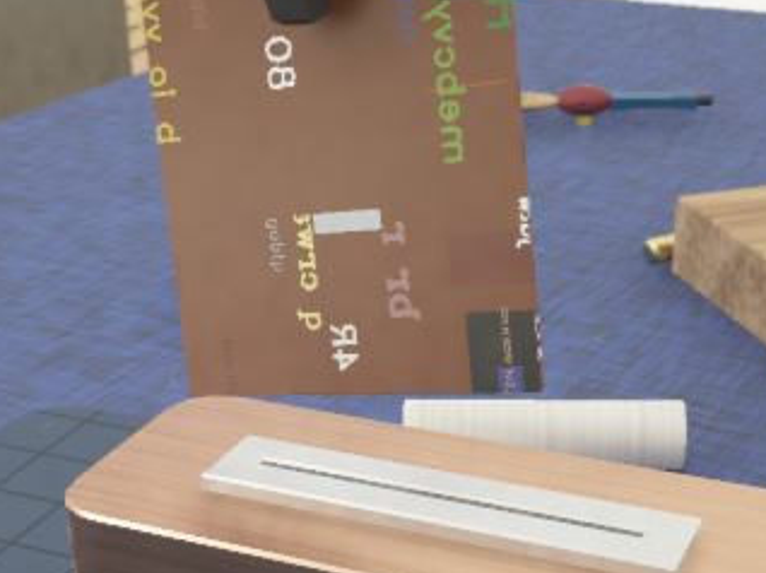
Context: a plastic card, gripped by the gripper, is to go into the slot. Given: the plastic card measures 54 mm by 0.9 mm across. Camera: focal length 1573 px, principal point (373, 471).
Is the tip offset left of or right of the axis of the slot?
left
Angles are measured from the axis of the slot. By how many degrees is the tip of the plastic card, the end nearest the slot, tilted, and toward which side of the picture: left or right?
4° to the right
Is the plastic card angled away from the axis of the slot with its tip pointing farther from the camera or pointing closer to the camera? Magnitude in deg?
closer, 16°
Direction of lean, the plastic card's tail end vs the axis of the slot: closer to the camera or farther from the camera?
farther
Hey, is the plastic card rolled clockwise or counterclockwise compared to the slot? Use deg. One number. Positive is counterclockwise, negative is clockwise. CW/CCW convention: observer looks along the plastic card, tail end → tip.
-4
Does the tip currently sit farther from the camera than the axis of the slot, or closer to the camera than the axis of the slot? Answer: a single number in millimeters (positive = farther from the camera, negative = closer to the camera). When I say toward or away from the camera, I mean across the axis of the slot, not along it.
6
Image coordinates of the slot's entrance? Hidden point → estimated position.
(442, 494)
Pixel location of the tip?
(356, 394)
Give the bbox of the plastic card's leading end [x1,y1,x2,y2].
[198, 391, 534, 396]
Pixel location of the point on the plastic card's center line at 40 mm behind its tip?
(324, 85)
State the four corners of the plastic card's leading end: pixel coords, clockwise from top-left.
(198, 396), (201, 395), (534, 391), (531, 392)
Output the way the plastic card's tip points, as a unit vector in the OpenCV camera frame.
[0.10, 0.97, 0.20]
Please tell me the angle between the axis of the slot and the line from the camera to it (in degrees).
61°
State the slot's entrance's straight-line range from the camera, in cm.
20.9 cm
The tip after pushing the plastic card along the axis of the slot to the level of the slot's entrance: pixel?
(359, 476)
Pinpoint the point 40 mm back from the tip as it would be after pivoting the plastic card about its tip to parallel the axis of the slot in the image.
(344, 93)
